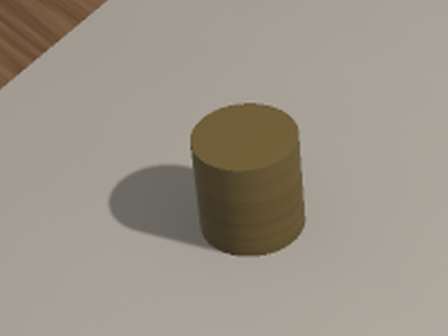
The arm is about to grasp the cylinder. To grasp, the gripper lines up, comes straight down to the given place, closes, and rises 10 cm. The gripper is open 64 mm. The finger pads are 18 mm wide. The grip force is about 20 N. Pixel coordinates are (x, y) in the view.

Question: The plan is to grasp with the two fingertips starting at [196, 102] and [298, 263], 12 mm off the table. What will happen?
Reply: It's held firmly, and lifts cleanly.
